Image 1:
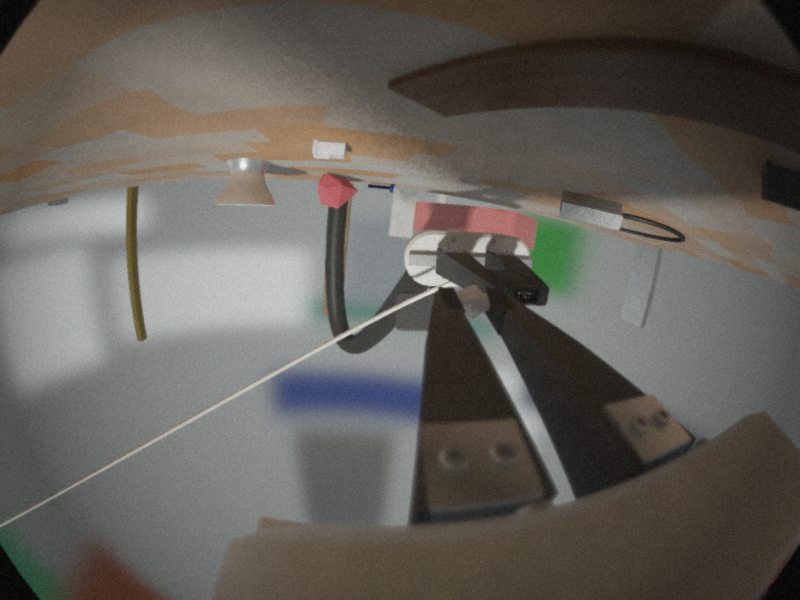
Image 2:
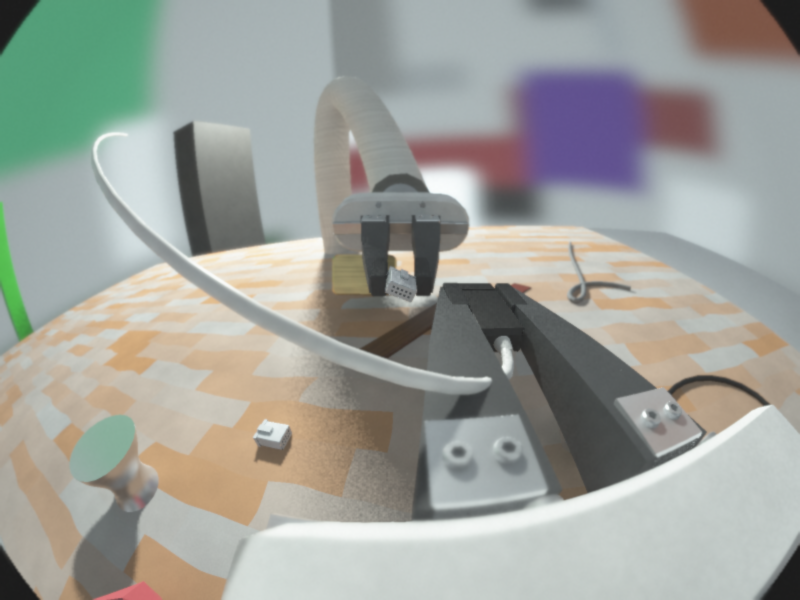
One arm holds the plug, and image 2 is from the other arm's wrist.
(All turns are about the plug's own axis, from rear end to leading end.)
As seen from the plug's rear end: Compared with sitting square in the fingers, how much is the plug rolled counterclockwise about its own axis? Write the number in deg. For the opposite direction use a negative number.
23

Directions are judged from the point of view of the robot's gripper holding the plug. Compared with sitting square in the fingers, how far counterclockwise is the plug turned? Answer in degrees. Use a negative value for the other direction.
23

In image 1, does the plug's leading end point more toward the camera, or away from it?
Away

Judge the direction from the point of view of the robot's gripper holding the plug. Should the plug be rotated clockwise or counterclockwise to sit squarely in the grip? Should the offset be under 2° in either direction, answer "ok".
Clockwise
